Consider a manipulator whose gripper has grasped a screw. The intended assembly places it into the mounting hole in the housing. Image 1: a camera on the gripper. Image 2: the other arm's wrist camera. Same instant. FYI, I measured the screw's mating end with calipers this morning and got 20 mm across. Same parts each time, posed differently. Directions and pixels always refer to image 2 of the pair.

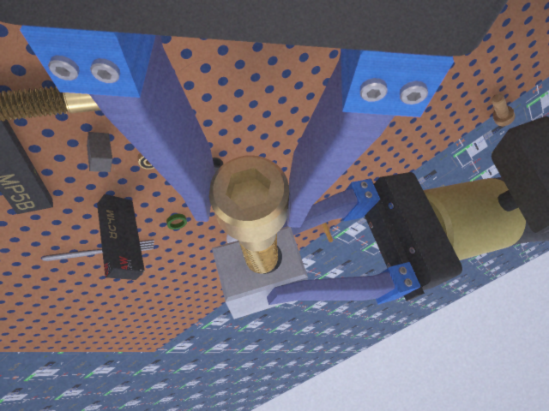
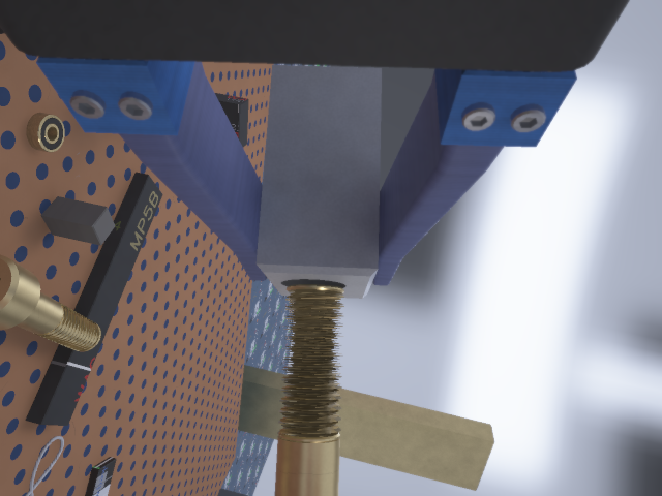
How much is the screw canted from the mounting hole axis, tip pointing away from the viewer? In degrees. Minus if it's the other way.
-2.4
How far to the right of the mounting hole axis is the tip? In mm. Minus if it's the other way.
0.7
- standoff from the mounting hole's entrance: 0.5 mm

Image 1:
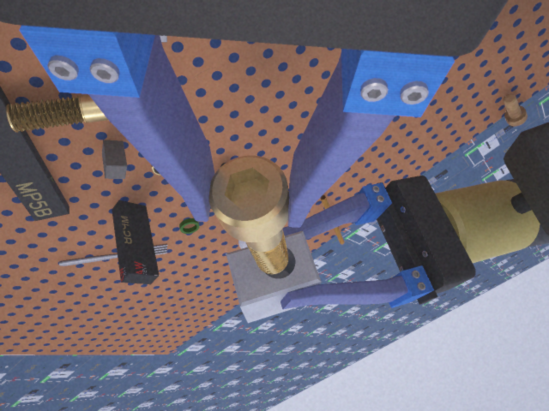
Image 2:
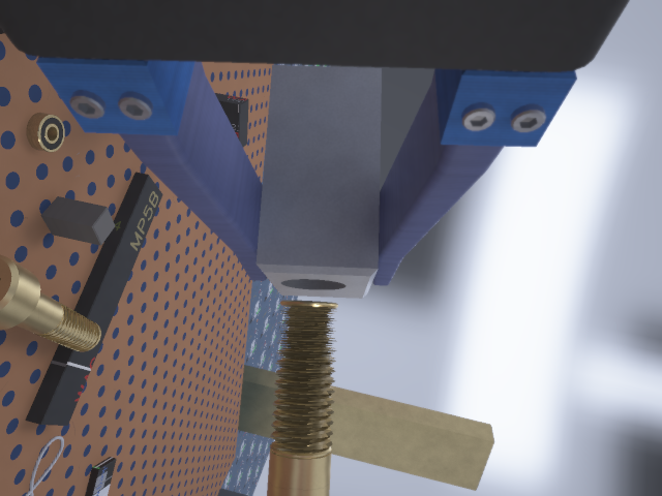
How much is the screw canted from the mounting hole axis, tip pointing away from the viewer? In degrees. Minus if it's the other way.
-5.0
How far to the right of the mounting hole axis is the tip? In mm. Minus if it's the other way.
-1.1
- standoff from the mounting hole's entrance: 5.2 mm
